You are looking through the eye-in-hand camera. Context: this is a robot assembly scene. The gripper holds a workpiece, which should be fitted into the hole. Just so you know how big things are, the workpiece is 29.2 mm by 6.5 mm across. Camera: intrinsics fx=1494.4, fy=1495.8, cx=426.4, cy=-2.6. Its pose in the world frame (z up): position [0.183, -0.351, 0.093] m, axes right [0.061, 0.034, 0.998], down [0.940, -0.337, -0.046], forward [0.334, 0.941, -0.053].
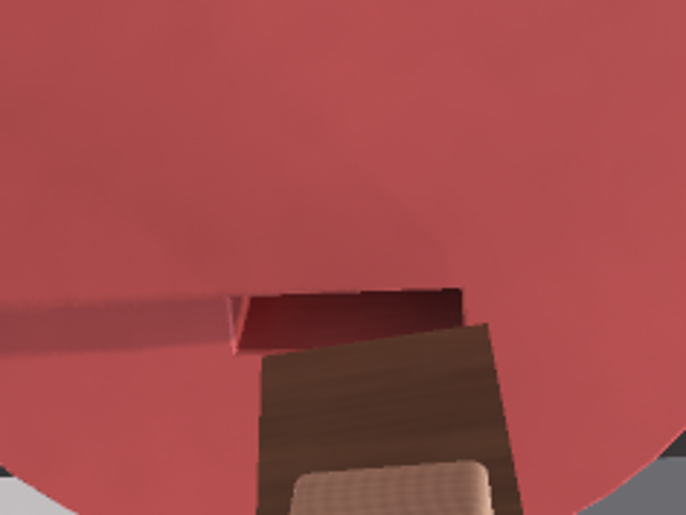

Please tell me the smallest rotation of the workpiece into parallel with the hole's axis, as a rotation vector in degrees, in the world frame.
[6, 0, -6]
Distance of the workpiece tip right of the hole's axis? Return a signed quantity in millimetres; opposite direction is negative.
+4.6
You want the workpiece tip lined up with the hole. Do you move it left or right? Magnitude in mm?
Left, 4.6 mm
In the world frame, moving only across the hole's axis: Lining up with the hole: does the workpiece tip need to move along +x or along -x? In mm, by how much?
+x, 0.1 mm
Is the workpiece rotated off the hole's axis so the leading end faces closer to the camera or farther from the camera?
Closer
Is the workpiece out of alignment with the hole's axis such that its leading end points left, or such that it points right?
Left
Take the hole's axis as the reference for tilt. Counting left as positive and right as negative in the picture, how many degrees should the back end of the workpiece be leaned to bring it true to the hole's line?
7.2°
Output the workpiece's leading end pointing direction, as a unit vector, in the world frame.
[-0.10, 0.99, -0.11]
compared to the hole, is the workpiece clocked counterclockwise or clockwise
counterclockwise
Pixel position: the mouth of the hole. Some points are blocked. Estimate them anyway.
(347, 321)
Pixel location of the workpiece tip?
(377, 358)
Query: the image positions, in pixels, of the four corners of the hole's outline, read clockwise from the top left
(229, 298), (461, 289), (464, 345), (235, 352)
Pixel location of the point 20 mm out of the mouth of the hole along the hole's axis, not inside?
(333, 410)
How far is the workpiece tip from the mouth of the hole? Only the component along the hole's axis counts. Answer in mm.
9.3 mm
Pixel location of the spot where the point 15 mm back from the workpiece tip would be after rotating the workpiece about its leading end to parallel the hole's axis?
(369, 429)
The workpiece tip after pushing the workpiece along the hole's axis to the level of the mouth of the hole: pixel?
(382, 319)
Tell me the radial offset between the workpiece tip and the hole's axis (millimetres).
4.8 mm
